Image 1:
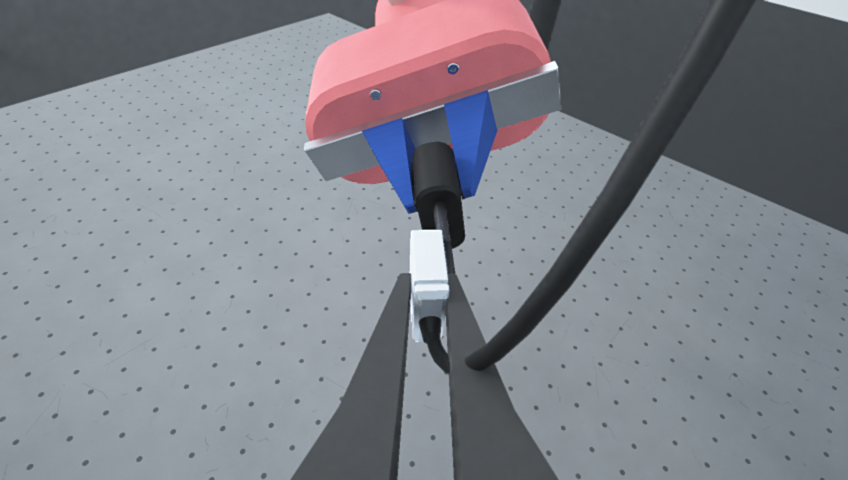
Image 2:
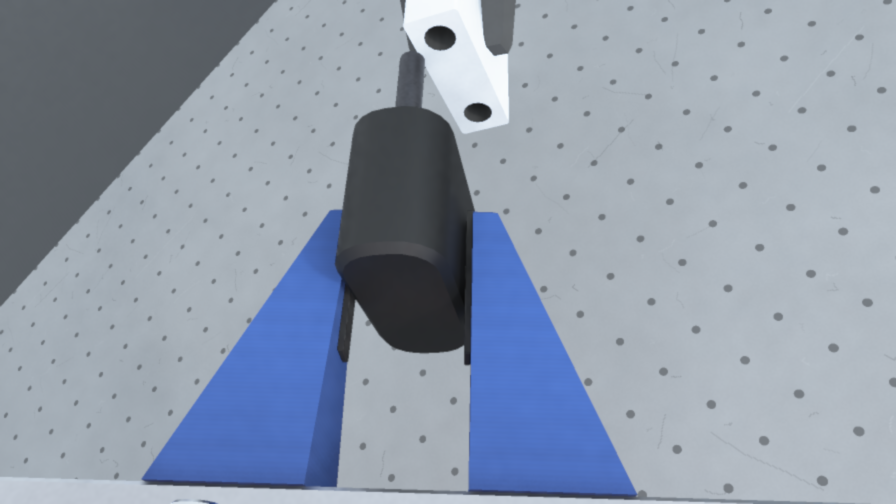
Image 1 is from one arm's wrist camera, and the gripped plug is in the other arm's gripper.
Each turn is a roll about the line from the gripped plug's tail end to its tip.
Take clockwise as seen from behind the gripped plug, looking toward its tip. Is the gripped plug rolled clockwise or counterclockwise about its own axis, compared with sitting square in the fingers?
counterclockwise

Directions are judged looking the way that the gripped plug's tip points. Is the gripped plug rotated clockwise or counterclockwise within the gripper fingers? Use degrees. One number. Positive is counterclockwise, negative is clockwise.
9.9

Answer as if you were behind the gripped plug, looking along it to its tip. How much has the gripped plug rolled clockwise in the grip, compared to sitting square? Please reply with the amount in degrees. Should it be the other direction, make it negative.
-9.9

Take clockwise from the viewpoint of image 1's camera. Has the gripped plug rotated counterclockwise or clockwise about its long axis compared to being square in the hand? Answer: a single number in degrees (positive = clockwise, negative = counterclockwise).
9.9
